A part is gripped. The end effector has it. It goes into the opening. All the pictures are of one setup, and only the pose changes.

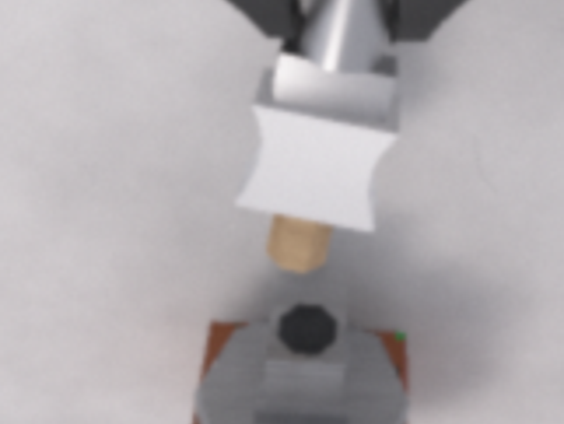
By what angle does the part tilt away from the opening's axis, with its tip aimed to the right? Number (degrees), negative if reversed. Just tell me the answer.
-7

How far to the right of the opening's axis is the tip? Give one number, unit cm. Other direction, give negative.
-0.35

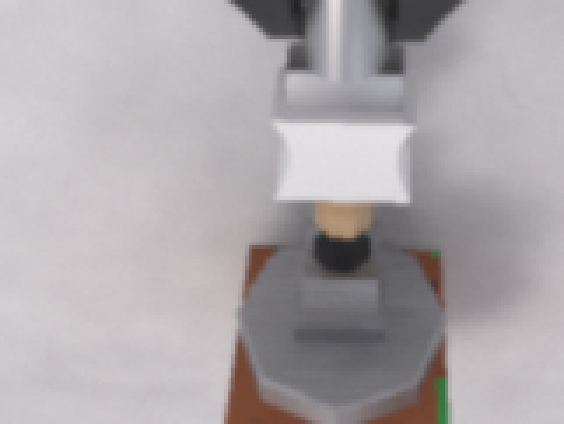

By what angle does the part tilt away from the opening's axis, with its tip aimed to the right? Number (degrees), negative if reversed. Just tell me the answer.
0

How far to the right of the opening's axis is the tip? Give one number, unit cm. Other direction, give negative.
0.03

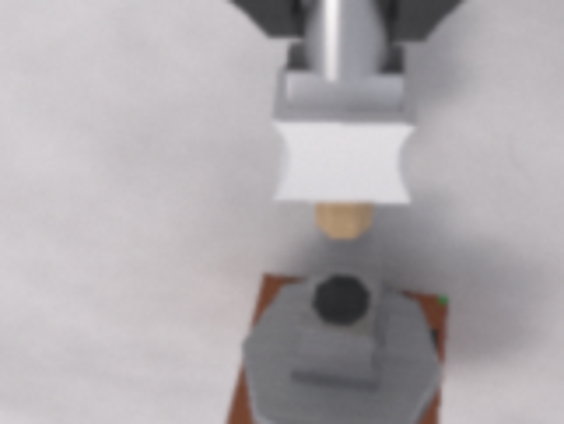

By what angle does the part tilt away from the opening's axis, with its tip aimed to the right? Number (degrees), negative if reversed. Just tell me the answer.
-1

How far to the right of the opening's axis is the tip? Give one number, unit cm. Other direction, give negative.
0.06
